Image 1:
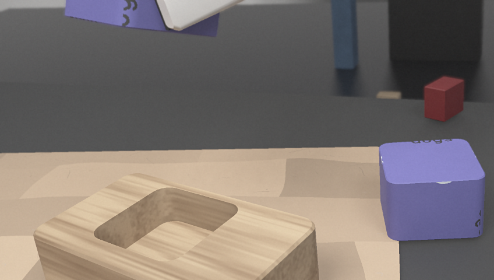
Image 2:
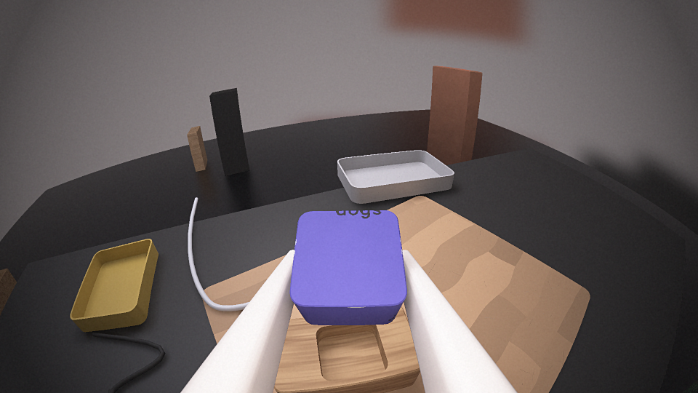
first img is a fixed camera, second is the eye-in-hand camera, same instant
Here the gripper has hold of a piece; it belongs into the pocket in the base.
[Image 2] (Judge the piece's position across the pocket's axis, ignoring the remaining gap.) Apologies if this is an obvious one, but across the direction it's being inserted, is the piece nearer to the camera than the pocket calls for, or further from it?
nearer

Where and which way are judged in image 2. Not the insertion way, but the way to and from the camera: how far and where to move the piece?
4.7 mm farther from the camera

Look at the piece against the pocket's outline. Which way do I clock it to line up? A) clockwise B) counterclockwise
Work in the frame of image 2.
B

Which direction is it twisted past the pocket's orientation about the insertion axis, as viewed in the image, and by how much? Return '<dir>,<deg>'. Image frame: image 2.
clockwise,10.5

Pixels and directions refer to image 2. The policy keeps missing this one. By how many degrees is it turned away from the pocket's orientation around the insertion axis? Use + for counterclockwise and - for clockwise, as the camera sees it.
-10.5°

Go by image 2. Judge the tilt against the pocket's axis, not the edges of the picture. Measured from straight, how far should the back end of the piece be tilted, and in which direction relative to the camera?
19.2°, away from the camera

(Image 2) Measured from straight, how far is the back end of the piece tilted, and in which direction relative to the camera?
19.2°, toward the camera

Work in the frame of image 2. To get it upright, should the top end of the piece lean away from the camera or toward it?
away
